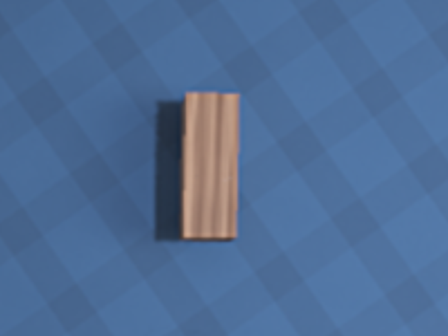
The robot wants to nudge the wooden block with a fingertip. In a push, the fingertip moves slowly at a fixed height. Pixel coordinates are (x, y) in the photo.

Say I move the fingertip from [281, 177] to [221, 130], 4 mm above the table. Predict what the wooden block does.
It slides, and turns counterclockwise by about 25° (seen from above).
